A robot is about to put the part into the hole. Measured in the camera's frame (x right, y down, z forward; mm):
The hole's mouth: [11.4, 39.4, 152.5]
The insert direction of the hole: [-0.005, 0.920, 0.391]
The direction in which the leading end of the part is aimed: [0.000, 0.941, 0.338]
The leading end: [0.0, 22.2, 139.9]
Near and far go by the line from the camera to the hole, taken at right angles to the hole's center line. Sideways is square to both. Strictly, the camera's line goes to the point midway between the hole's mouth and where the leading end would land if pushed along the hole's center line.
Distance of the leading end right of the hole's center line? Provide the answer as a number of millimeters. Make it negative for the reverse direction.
-11

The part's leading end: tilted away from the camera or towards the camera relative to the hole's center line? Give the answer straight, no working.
towards

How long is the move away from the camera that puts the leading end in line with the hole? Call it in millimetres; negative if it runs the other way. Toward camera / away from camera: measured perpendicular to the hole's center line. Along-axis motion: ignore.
+5
